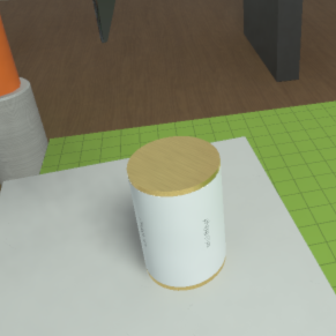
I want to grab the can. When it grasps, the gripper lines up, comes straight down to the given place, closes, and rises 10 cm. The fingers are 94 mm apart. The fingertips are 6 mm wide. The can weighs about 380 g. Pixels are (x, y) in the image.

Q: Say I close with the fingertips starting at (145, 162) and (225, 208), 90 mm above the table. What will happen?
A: It's held firmly, and lifts cleanly.
